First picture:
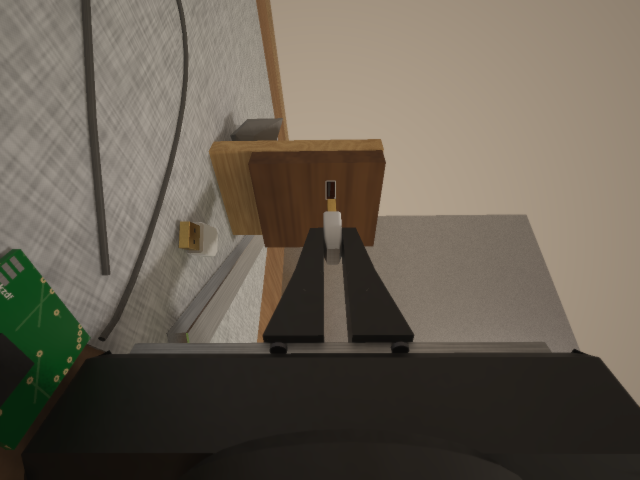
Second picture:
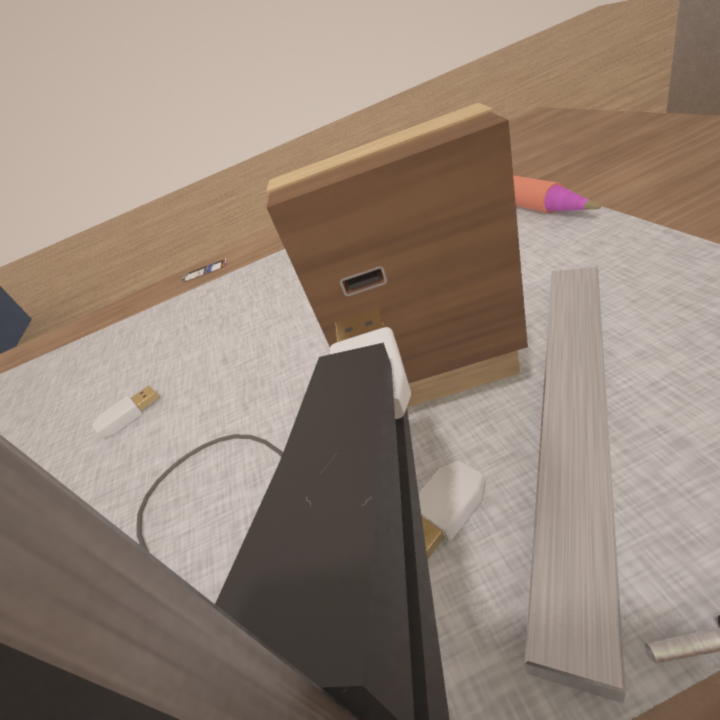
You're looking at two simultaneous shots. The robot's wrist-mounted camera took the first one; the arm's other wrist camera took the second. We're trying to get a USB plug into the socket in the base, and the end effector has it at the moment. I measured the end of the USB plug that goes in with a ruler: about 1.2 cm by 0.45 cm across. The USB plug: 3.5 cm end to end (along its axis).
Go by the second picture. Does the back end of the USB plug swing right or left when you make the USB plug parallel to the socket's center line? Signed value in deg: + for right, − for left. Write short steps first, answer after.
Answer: Tip at [359, 321]
10 mm back along its center line: [363, 343]
If it were straight, that would be at [363, 343]
The difference has a component of 0.0 px right
At about 4.05 px/mm, that's 0.0 / 4.05 = 0.0 mm
Its back end leans asin(0.0 / 10) = 0° that way
Answer: 0
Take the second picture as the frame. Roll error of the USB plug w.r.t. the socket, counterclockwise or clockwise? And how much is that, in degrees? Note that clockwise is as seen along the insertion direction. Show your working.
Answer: Across its tip, its midline runs from [337, 328] to [380, 314]
Matched to the socket, that would run from [337, 328] to [380, 314]
So it's rolled about 0°
Answer: 0 degrees
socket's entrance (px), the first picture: [330, 190]
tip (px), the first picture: [331, 207]
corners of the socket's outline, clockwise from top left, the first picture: [326, 181], [335, 181], [334, 198], [326, 199]
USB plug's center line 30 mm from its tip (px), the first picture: [332, 248]
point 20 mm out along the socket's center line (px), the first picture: [331, 212]
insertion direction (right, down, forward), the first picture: [0.00, -0.70, 0.71]
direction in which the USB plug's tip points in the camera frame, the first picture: [0.00, -0.70, 0.71]
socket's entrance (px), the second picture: [363, 281]
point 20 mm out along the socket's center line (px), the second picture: [371, 315]
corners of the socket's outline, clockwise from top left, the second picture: [341, 281], [380, 267], [385, 281], [346, 294]
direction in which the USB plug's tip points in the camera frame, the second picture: [-0.10, -0.60, 0.79]
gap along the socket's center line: 20.7 mm
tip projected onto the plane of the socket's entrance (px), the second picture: [352, 285]
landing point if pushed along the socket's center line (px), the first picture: [330, 185]
